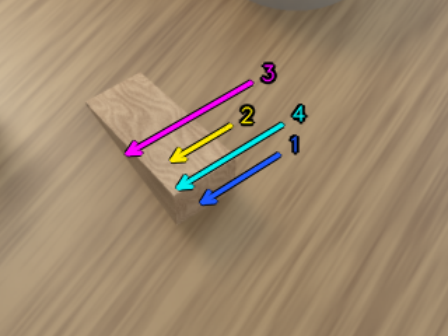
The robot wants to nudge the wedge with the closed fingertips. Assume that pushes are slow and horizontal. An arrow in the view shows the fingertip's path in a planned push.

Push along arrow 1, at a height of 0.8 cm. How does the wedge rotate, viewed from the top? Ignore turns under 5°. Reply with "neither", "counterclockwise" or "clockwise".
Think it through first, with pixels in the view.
The push goes from (278, 155) to (202, 202).
In the view, it goes mostly left.
The center of mass is at (169, 151).
The push's line passes below the center of mass.
Pushing left, below the center of mass, turns it clockwise.
Answer: clockwise
